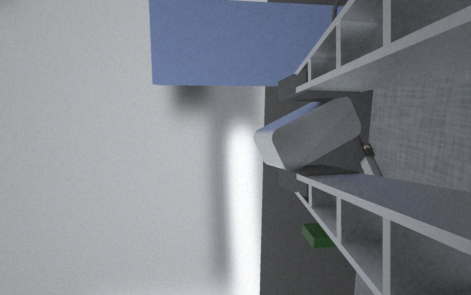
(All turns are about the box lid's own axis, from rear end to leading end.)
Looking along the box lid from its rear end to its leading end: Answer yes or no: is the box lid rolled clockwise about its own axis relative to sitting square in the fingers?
no
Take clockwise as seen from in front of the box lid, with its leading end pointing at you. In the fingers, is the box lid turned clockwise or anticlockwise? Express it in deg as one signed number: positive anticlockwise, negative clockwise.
-25.7
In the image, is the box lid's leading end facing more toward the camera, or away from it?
away
